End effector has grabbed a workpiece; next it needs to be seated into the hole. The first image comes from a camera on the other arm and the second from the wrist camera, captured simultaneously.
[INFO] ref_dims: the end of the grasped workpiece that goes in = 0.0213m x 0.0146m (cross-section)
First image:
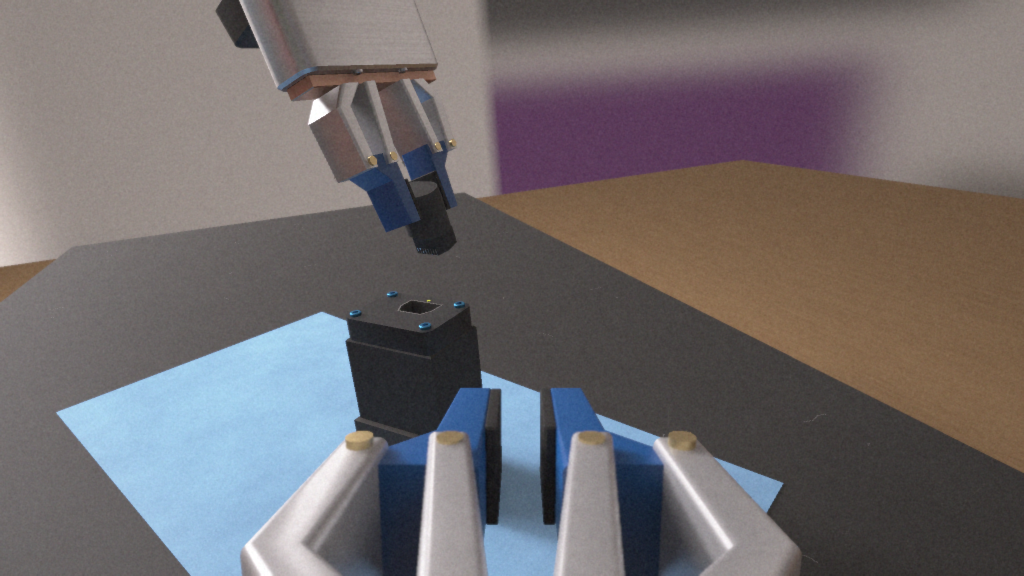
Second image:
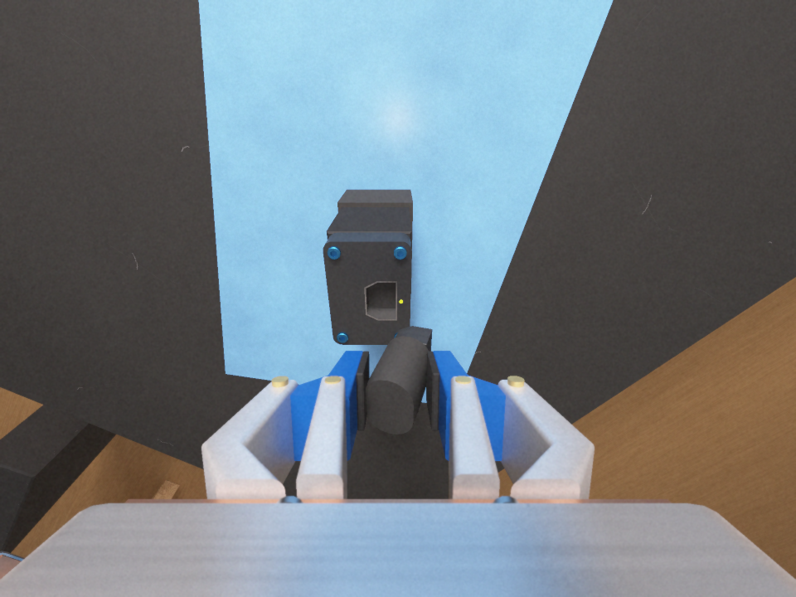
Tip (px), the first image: [435, 247]
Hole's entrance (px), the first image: [417, 307]
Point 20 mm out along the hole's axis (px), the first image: [413, 274]
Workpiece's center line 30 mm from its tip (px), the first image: [419, 201]
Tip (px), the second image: [415, 346]
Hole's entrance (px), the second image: [381, 301]
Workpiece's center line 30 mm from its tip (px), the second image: [394, 393]
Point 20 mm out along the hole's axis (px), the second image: [379, 322]
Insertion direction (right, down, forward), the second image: [0.00, -0.48, 0.88]
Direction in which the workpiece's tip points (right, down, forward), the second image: [0.29, -0.46, 0.84]
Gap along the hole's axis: 0.0315 m
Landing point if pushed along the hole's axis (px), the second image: [412, 309]
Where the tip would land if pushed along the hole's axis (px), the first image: [441, 298]

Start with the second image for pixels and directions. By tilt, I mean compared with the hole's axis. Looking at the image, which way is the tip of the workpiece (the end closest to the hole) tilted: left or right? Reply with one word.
right

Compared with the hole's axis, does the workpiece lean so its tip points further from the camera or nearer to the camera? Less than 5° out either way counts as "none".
none

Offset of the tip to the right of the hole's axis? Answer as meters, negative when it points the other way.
+0.0164

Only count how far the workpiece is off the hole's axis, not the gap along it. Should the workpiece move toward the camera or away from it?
toward

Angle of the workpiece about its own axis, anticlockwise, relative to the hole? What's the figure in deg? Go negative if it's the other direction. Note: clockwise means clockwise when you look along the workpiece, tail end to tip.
0.0
